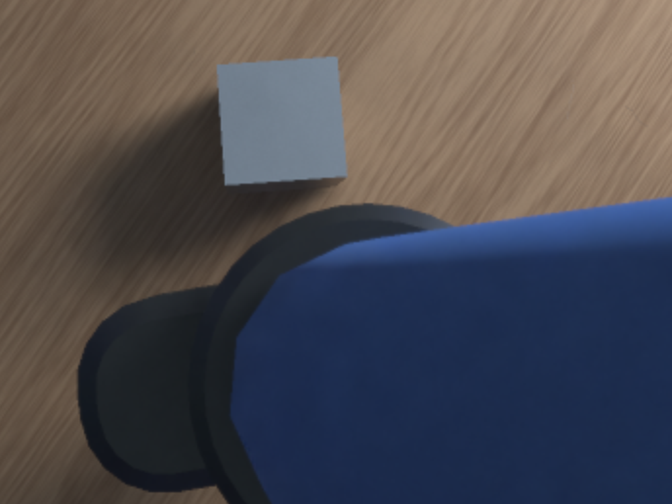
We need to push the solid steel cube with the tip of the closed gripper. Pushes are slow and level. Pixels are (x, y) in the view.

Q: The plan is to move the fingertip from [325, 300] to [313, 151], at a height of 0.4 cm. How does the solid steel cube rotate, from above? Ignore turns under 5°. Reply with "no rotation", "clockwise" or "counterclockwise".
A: counterclockwise
